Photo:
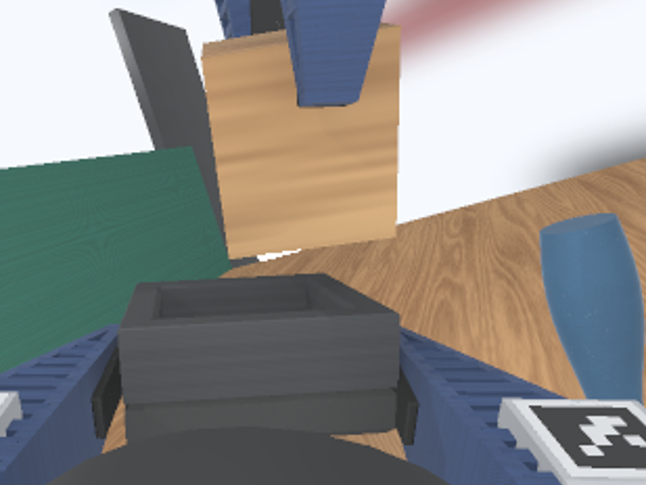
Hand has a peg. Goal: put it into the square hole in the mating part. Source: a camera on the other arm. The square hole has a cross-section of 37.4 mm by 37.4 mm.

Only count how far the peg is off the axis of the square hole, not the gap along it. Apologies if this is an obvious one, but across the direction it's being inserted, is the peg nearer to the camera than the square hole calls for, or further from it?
further

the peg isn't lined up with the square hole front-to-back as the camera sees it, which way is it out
back, away from the camera

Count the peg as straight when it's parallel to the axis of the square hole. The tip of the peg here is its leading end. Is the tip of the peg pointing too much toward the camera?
No

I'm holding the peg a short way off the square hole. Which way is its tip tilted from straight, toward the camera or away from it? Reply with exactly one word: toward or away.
away

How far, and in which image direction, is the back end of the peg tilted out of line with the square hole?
4° to the left

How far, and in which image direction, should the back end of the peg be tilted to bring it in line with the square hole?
4° to the right

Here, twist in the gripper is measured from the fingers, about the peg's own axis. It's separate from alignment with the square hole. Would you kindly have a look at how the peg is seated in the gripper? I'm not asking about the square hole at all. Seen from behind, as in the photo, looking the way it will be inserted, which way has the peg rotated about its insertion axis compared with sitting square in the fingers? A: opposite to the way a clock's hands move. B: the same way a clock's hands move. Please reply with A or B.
B

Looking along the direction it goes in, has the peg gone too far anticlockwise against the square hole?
No

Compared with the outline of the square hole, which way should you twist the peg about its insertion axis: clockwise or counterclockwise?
Twist it counterclockwise.

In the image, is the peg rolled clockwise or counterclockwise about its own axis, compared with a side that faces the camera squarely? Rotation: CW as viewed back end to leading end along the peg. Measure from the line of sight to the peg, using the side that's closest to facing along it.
counterclockwise
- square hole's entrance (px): (242, 294)
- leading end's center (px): (299, 218)
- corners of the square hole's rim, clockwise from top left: (161, 285), (305, 277), (350, 307), (157, 318)
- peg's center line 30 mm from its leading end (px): (290, 85)
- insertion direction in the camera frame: [0.05, 0.98, 0.20]

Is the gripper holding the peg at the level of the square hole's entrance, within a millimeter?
no
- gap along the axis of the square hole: 15.8 mm
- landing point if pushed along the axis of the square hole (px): (300, 284)
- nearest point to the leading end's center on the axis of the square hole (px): (240, 224)
